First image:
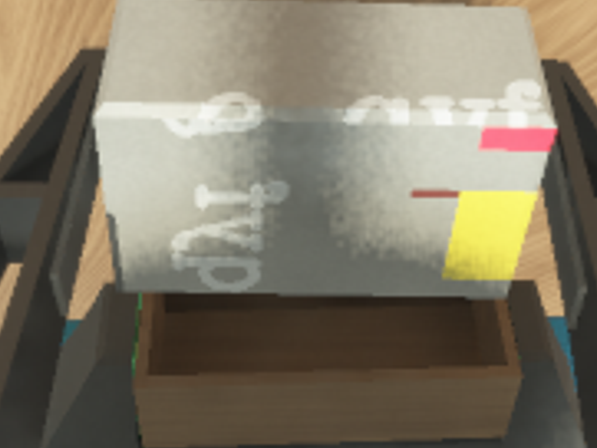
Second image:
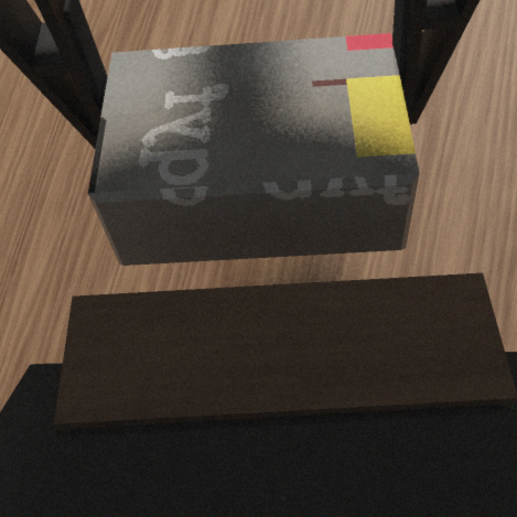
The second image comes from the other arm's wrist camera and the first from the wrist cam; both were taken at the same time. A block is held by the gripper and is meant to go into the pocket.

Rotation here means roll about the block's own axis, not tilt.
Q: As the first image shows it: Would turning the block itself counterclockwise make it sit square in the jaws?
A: no
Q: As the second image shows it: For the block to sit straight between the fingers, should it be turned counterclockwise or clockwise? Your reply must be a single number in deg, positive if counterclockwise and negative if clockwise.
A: 2
